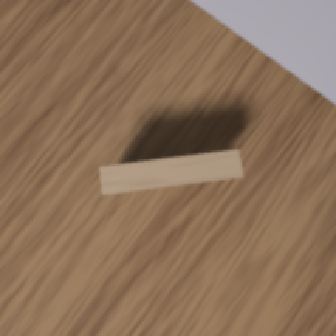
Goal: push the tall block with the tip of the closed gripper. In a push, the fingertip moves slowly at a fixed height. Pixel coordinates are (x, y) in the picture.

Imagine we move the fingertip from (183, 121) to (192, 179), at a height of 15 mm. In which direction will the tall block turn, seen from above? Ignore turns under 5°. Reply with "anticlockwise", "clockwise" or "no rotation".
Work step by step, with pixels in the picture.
In the picture, it goes mostly down.
The center of mass is at (165, 175).
The push's line passes right of the center of mass.
Pushing down, right of the center of mass, turns it clockwise.
Answer: clockwise
